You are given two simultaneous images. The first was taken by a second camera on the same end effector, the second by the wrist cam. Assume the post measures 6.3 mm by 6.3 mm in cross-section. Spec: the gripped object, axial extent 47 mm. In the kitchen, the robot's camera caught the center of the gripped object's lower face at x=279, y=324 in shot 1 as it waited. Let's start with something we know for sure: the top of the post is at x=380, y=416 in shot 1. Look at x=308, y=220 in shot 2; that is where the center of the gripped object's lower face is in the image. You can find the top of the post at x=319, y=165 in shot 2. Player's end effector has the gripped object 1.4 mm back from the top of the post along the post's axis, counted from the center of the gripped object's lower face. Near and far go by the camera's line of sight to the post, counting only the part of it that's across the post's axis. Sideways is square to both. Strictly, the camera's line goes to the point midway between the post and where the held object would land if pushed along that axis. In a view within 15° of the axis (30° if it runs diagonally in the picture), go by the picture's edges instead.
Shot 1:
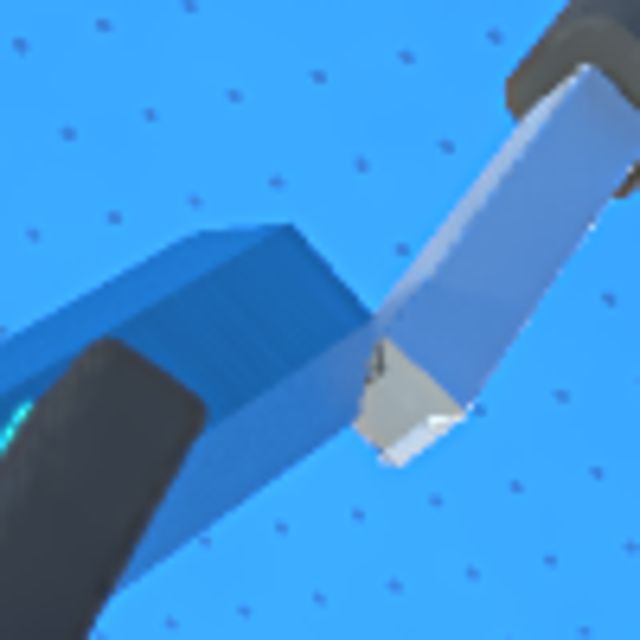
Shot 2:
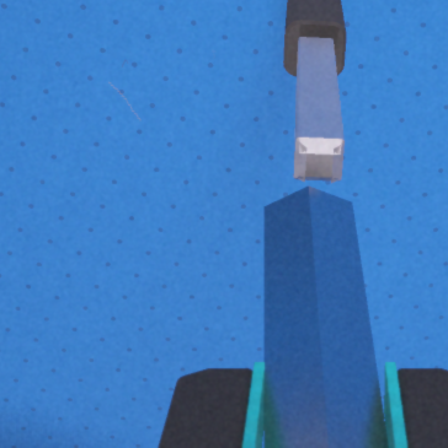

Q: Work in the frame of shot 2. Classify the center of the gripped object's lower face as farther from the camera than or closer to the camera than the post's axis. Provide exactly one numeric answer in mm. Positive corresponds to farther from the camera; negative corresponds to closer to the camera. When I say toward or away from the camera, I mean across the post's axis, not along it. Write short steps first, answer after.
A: Shot 2: leading end at x=308, y=220, post at x=319, y=165
Shot 1: leading end at x=279, y=324, post at x=380, y=416
Let g be the gap along the axis, d the offset away from shot 2's camera, and s the offset to the right in shot 2
s ≈ -1.6 mm
In shot 2 it looks 6.9 mm out along the axis: 0.53 g + 0.85 d + 0.01 s = 6.9
In shot 1 it looks -1.1 mm out along the axis: 0.64 g - 0.11 d + 0.76 s = -1.1
Solving: g = 1.4 mm, d = 7.2 mm
So: +7.2

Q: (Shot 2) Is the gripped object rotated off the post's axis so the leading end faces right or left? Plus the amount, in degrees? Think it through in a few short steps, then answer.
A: Leading end at x=308, y=220
20 mm back along its center line: x=318, y=366
If it were straight, that would be at x=309, y=339
The difference has a component of 8.8 px right
At about 9.6 px/mm, that's 8.8 / 9.6 = 0.9 mm
Its tail end leans asin(0.9 / 20) = 3° that way, so its leading end points left
So: left, 3°

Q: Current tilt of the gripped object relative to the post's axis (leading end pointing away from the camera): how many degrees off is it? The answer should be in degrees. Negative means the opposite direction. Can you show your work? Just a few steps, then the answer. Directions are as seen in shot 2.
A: If it were straight, the gripped object would be seen about 36° from end-on
It's seen about 48° from end-on
Its tail end leans 48 - 36 = 12° farther from the camera, so its leading end points closer to the camera
So: -12

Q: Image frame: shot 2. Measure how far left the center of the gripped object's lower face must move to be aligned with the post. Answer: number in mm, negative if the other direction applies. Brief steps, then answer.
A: Leading end at x=308, y=220, post at x=319, y=165
Gap along the axis ≈ 1.4 mm
Pushed straight on, it lands at x=308, y=214
Its miss has a component of 11.9 px left
Scale that way ≈ 7.65 px/mm
Offset = 11.9 / 7.65 = 1.6 mm
So: -1.6

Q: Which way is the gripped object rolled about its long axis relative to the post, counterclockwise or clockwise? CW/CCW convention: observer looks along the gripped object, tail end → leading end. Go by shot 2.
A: counterclockwise
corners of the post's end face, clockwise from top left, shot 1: x=316, y=406, x=374, y=360, x=444, y=426, x=385, y=471
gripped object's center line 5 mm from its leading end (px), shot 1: x=224, y=360
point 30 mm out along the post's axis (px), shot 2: x=326, y=349
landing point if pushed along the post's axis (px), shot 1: x=290, y=311
